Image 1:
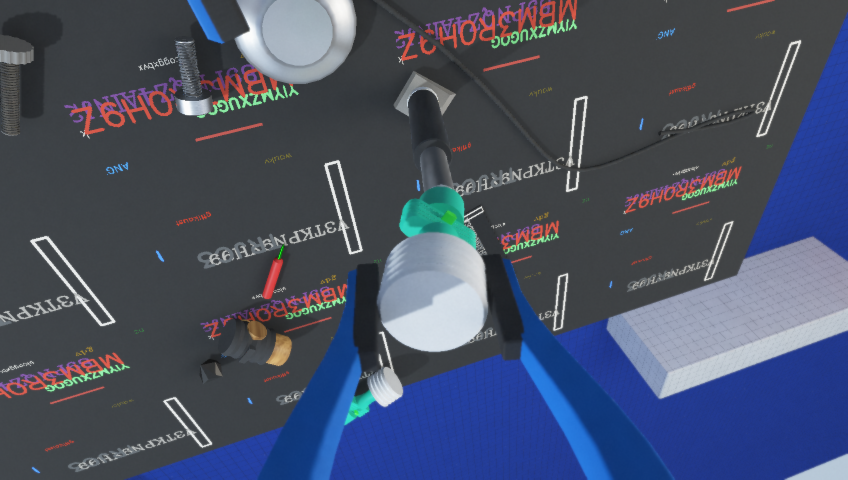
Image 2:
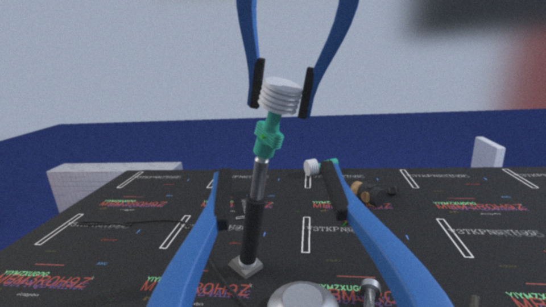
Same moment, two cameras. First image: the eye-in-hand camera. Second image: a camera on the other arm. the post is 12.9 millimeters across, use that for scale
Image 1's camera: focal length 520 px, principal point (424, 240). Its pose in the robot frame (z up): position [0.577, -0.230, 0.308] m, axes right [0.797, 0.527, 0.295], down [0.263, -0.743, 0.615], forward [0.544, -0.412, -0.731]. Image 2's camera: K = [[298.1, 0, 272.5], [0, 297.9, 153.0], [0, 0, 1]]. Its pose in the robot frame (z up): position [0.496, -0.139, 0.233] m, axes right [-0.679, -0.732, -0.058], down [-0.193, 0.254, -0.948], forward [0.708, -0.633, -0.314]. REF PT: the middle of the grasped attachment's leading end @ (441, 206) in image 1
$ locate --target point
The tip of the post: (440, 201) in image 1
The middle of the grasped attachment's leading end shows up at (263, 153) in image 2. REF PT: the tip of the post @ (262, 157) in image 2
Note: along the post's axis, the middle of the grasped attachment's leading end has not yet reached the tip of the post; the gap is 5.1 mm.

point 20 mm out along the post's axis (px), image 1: (445, 225)
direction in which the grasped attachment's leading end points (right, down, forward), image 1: [0.07, -0.53, 0.85]
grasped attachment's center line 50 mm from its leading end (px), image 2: (278, 102)
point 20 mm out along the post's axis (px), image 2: (264, 138)
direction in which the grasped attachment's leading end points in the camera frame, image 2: [-0.26, 0.82, 0.51]
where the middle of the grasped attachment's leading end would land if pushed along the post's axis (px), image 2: (262, 157)
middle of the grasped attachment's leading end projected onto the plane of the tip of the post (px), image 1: (439, 201)
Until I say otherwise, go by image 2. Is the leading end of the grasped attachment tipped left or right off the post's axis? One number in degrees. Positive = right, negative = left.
-7
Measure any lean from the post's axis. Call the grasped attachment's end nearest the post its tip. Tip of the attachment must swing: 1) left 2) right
2
